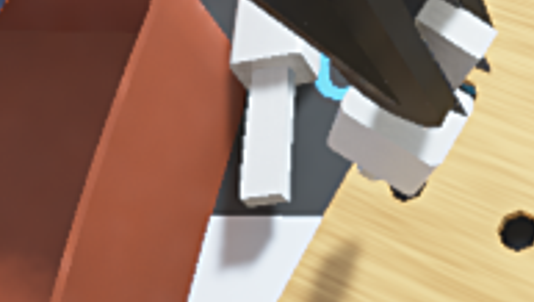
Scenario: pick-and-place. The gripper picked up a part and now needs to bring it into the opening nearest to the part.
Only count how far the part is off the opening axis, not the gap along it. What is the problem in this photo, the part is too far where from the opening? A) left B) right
A
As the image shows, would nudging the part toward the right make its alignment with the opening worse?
No
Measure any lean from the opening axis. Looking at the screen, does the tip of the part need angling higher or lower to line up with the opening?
Lower
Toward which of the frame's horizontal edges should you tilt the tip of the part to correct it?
Toward the bottom edge
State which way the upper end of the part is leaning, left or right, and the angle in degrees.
Right, 27 degrees
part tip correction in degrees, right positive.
27
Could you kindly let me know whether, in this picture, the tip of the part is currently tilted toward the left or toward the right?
The tip is tilted toward the left.
